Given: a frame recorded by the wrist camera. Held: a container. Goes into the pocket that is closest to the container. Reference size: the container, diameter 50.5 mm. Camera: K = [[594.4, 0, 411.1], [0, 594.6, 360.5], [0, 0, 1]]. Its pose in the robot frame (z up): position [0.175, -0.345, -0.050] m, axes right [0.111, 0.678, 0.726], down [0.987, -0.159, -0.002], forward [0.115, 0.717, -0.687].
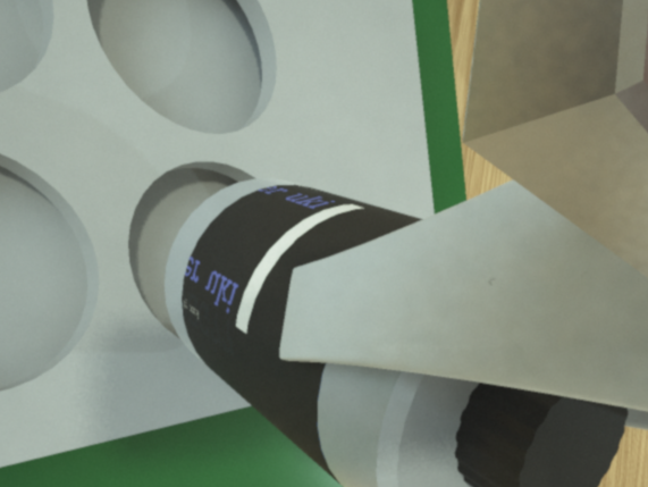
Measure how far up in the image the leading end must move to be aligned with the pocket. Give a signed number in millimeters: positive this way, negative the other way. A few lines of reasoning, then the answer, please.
Leading end at [262, 279], pocket at [225, 258]
Gap along the axis ≈ 22.8 mm
Pushed straight in, it lands at [218, 287]
Its miss has a component of 26.9 px down in the image
Scale that way ≈ 3.61 px/mm
Offset = 26.9 / 3.61 = 7.5 mm
Answer: 7.5
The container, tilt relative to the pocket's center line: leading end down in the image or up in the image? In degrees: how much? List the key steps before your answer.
Leading end at [262, 279]
50 mm back along its center line: [380, 344]
If it were straight, that would be at [403, 255]
The difference has a component of 80.4 px down in the image
At about 5.07 px/mm, that's 80.4 / 5.07 = 15.9 mm
Its rear end leans asin(15.9 / 50) = 19° that way, so its leading end points up in the image
Answer: 19° up
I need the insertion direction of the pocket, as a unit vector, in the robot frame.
[0.00, 0.00, -1.00]
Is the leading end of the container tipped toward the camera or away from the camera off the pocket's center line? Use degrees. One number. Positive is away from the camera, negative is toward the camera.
10
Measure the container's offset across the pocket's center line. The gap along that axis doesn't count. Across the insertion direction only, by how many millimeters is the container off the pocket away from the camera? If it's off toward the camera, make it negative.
-4.7 mm
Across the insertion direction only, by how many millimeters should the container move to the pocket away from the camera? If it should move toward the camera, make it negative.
+4.7 mm
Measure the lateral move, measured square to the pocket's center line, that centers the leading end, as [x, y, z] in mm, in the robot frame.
[-8.0, 3.7, 0.0]
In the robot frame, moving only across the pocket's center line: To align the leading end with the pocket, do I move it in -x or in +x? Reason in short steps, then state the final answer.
Move down in the image ≈ -7.4 mm, along [0.99, 0.13, 0.00]
Move away from the camera ≈ 4.7 mm, along [-0.13, 0.99, 0.00]
x: -7.4 × 0.99 + 4.7 × -0.13 = -7.9 mm
Answer: -x
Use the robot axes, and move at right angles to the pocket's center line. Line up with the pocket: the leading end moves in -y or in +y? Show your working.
Move down in the image ≈ -7.4 mm, along [0.99, 0.13, 0.00]
Move away from the camera ≈ 4.7 mm, along [-0.13, 0.99, 0.00]
y: -7.4 × 0.13 + 4.7 × 0.99 = 3.7 mm
Answer: +y
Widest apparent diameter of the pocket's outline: 196 px
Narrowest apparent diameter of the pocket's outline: 168 px
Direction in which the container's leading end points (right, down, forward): [-0.64, -0.35, 0.69]
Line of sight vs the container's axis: 31°
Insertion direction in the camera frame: [-0.73, 0.00, 0.69]
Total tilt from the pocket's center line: 21°
